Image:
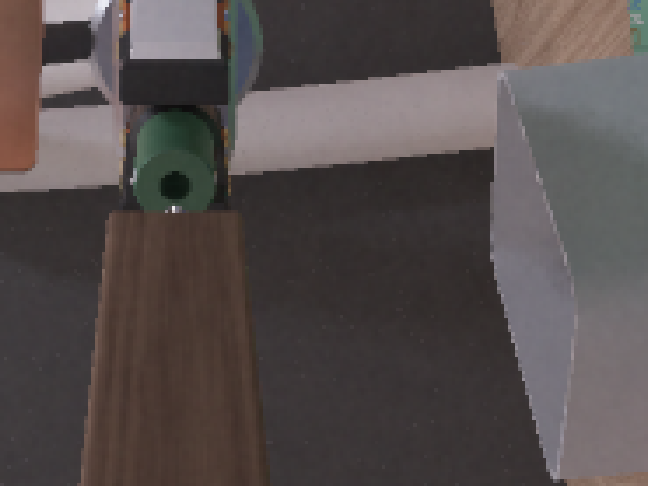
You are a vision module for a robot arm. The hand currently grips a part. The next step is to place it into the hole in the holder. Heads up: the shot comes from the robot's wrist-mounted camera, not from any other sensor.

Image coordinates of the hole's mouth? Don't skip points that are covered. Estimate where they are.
[174, 186]
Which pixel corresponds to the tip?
[175, 219]
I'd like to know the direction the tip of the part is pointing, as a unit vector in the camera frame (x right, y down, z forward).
[0.00, -0.42, 0.91]
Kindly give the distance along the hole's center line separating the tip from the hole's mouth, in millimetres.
16.5
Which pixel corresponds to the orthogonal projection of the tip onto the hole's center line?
[174, 226]
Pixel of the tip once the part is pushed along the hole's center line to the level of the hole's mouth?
[175, 180]
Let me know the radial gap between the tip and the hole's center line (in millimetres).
1.3
